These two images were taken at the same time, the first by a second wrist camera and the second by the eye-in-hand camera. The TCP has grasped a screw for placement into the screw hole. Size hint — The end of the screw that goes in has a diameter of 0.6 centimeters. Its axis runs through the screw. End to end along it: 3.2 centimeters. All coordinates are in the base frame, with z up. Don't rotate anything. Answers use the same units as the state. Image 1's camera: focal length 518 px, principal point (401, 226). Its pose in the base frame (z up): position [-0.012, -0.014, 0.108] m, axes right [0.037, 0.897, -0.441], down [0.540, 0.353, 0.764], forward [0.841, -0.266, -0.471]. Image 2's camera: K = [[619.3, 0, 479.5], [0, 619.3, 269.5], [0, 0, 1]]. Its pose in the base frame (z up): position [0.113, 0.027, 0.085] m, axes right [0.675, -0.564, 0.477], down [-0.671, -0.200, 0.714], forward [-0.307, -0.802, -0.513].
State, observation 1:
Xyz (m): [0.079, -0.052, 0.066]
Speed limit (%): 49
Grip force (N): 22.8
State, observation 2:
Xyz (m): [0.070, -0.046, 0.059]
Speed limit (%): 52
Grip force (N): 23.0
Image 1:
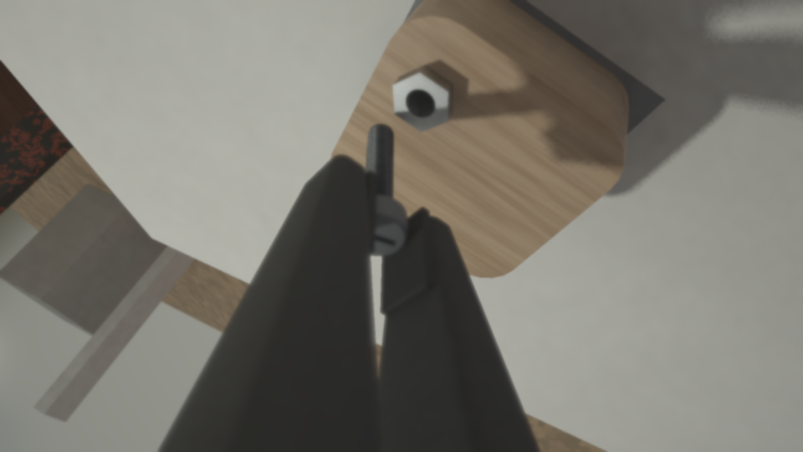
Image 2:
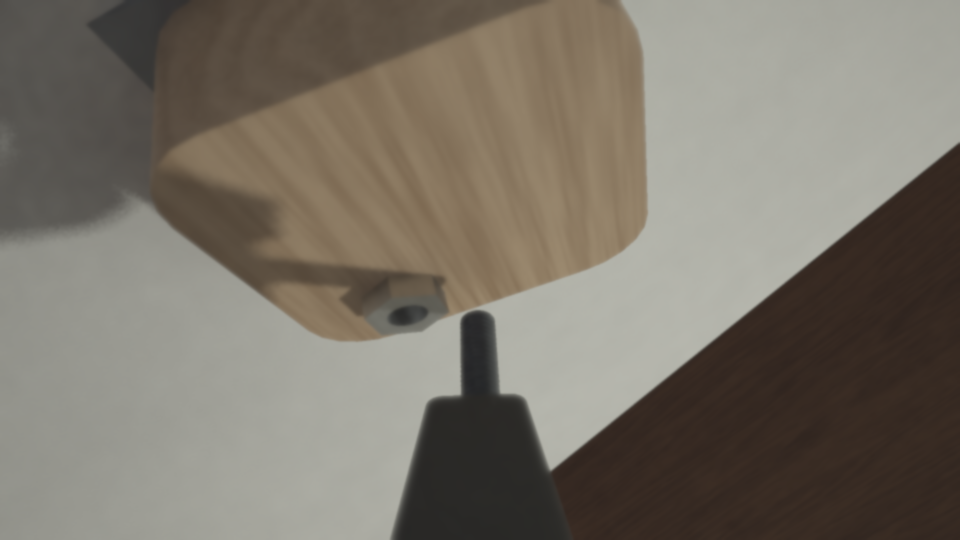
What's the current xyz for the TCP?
[0.070, -0.046, 0.059]
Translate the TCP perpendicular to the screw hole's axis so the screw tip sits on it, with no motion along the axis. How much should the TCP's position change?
[-0.008, 0.008, -0.003]
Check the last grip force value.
23.0 N
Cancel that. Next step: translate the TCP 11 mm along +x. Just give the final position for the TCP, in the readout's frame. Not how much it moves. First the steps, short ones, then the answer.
Now at [0.070, -0.046, 0.059]
Move by [0.011, 0.000, 0.000]
x: 0.070 + 0.011 = 0.081
y: -0.046 + 0.000 = -0.046
z: 0.059 + 0.000 = 0.059
Answer: [0.081, -0.046, 0.059]
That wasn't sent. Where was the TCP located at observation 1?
[0.079, -0.052, 0.066]
